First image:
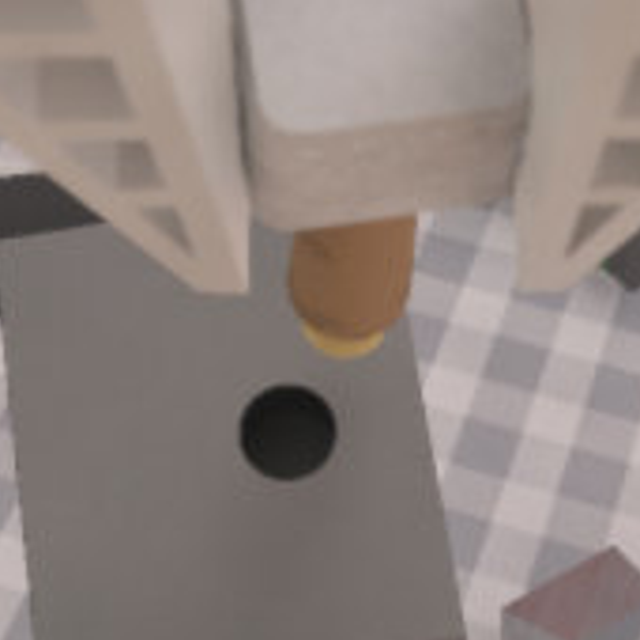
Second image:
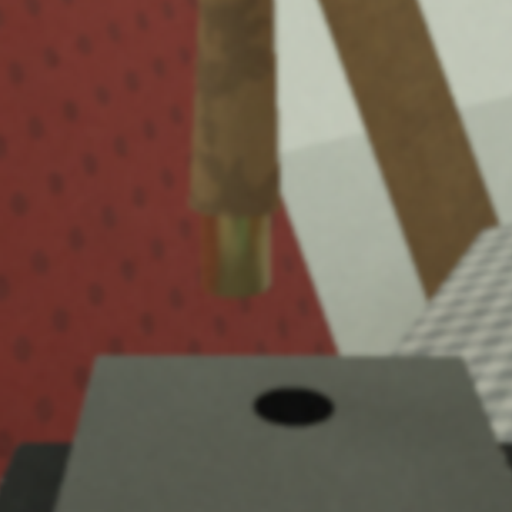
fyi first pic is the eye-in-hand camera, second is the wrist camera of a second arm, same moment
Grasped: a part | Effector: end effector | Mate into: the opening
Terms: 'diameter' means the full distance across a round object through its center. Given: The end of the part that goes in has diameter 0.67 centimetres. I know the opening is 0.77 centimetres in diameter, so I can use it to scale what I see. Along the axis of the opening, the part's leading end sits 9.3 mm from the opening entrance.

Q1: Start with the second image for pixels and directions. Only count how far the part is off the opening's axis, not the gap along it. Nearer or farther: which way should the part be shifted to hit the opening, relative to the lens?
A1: Nearer

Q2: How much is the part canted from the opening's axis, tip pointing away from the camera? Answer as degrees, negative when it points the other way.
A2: -3.8

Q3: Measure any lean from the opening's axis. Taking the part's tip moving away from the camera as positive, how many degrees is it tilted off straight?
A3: -3.8°

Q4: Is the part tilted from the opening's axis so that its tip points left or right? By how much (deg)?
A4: 0.5° left
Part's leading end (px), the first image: (344, 315)
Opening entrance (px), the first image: (287, 431)
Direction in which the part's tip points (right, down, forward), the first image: [-0.06, 0.39, 0.92]
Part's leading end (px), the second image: (234, 286)
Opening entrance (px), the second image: (293, 406)
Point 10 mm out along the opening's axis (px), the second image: (294, 303)
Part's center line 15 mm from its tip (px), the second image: (236, 134)
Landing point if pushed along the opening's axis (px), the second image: (234, 378)
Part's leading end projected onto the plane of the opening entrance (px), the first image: (347, 352)

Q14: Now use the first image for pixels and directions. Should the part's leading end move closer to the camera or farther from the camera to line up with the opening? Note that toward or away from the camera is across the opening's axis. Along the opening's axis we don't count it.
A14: Closer
